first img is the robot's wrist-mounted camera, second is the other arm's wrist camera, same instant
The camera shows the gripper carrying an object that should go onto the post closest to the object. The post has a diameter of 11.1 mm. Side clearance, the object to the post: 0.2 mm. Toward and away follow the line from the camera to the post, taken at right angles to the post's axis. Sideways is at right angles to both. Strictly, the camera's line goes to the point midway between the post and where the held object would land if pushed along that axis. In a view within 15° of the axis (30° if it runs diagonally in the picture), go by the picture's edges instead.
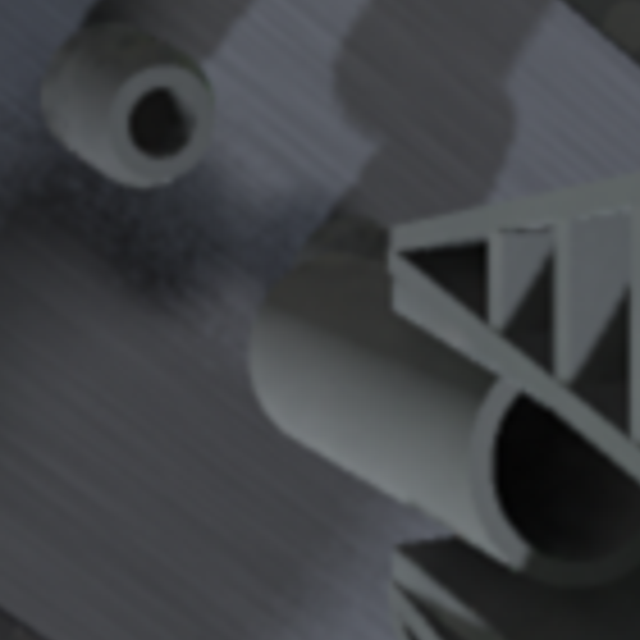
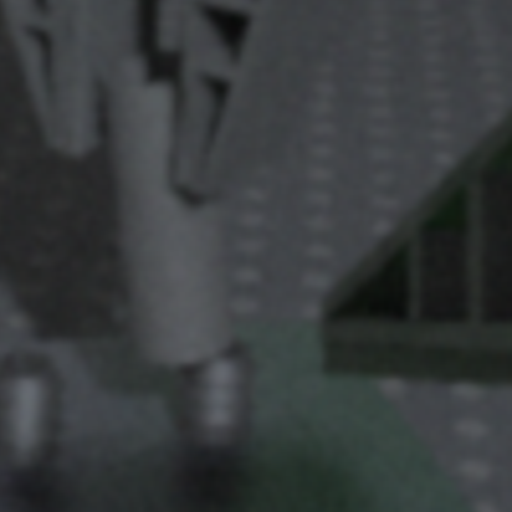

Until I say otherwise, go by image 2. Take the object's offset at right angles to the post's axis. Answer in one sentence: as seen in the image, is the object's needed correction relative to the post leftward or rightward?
Its needed correction is rightward.
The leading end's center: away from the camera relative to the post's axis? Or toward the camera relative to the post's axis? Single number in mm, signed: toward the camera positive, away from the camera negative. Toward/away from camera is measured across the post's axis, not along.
8
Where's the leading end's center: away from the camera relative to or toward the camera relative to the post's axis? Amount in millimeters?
Toward, 8 mm
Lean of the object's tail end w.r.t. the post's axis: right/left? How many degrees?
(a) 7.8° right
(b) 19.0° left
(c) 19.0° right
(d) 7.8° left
d
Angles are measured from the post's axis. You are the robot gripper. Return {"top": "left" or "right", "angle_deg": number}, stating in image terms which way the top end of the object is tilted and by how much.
{"top": "left", "angle_deg": 7.8}
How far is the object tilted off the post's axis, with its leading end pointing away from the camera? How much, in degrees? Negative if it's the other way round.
-1.4
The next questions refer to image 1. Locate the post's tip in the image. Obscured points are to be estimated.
(419, 324)
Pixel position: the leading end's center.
(336, 350)
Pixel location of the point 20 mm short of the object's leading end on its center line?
(445, 400)
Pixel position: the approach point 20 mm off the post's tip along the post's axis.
(548, 405)
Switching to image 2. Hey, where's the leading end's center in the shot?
(181, 343)
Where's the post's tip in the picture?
(218, 346)
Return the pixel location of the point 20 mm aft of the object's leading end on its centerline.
(168, 207)
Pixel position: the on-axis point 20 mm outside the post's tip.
(225, 216)
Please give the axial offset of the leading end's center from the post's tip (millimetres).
4 mm
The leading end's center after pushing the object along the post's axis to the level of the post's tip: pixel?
(180, 370)
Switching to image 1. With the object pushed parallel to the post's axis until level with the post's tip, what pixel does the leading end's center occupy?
(314, 334)
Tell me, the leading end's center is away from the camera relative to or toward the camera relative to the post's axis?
Toward
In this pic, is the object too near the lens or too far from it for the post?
Too near
